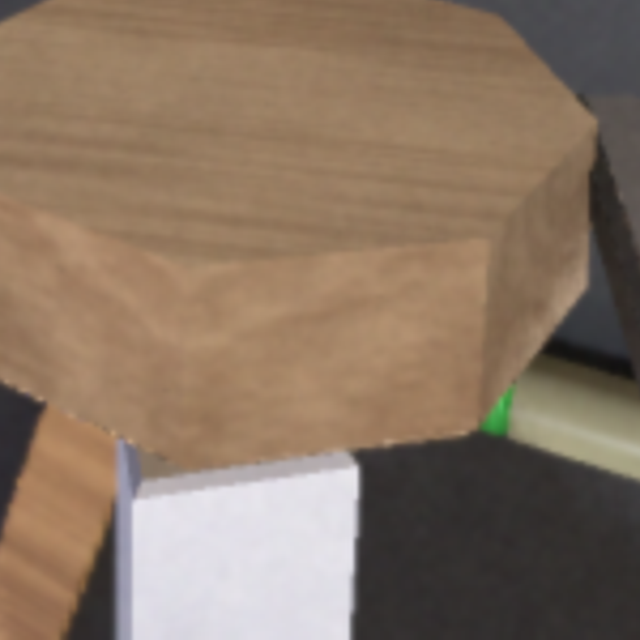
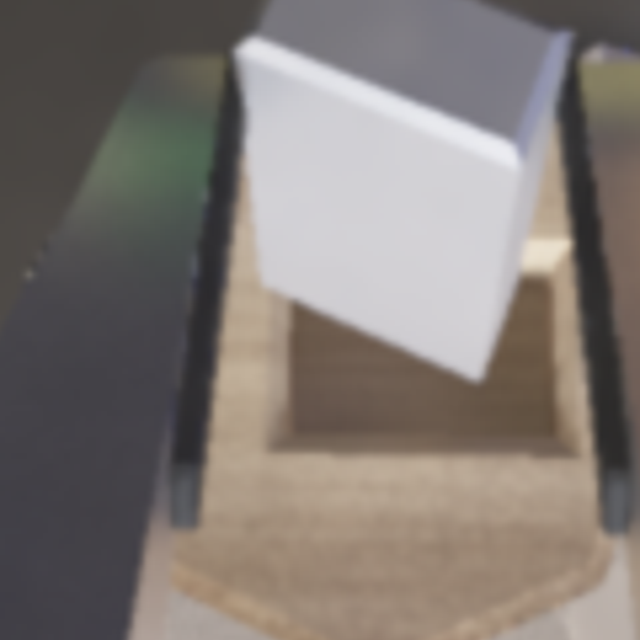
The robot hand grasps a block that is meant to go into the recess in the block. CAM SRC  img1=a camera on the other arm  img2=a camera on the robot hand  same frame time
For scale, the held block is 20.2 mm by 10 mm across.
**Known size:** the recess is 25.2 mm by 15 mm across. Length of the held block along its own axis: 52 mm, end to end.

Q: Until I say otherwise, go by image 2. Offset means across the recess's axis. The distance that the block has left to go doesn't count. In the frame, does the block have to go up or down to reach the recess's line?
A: It has to go down in the frame.
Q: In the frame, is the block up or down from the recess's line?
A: It's up from the line in the frame.
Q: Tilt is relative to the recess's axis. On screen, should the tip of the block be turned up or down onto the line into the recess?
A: up
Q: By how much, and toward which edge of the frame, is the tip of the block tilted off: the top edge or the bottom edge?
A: 7° toward the bottom edge
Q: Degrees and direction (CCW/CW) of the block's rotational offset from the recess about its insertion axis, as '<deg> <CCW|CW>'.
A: 22 CW
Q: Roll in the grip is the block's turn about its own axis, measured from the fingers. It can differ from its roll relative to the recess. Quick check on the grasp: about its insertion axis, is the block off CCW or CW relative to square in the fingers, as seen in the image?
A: CW
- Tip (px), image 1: [236, 431]
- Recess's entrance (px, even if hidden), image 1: [205, 266]
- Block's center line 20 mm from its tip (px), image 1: [231, 606]
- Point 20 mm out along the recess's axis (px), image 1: [199, 473]
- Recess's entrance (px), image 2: [422, 344]
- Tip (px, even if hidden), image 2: [391, 279]
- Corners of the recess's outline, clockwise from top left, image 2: [290, 258], [553, 261], [559, 435], [284, 431]
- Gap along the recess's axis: 17.3 mm
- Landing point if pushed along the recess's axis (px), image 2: [392, 313]
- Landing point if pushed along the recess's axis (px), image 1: [242, 254]
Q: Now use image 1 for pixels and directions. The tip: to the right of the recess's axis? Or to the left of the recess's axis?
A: Right
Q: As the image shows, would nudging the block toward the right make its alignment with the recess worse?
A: Yes
